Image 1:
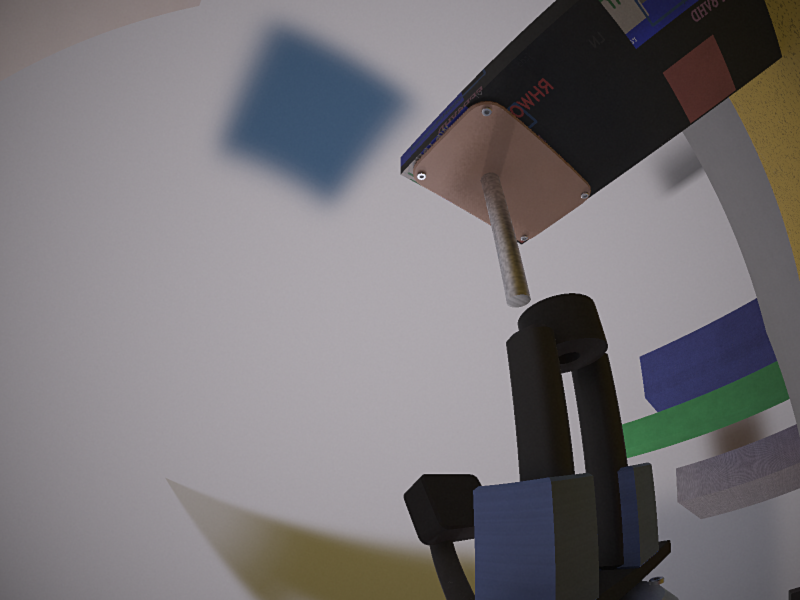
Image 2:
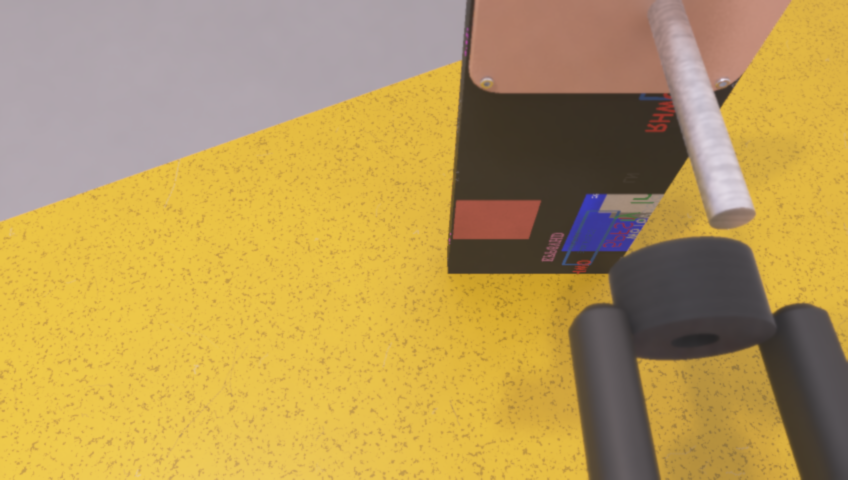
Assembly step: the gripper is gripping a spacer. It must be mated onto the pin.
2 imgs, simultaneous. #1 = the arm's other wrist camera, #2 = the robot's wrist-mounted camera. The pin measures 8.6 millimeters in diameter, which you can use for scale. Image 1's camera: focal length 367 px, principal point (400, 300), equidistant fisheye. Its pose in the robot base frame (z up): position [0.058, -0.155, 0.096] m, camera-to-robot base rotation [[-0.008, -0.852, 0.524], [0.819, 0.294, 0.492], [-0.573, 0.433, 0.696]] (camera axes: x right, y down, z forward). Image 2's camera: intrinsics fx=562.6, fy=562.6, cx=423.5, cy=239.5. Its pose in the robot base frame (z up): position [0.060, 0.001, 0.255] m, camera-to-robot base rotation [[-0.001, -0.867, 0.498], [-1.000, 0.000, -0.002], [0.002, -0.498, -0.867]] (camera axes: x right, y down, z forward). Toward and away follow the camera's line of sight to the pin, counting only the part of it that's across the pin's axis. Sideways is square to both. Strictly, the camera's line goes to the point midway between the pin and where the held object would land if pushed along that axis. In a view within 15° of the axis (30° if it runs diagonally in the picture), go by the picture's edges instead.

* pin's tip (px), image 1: (518, 301)
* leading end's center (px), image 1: (556, 315)
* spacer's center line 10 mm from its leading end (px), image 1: (563, 341)
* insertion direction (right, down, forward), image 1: [-0.01, -0.85, 0.52]
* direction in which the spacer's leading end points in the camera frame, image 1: [-0.03, -0.83, 0.55]
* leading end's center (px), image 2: (677, 266)
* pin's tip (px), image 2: (732, 218)
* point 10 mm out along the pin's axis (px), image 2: (746, 262)
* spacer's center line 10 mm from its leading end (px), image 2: (688, 311)
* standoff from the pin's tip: 7 mm
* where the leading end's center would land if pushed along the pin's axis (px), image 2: (670, 238)
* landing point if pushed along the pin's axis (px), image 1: (552, 298)

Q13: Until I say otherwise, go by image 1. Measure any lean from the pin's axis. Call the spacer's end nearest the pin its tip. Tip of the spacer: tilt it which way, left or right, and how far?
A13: 2° to the right

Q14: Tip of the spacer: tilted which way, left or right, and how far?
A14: 2° to the left

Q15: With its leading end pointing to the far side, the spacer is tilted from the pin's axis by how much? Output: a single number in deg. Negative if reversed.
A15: 1

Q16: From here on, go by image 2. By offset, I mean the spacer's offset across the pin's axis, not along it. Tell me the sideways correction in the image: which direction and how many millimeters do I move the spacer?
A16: Right, 12 mm
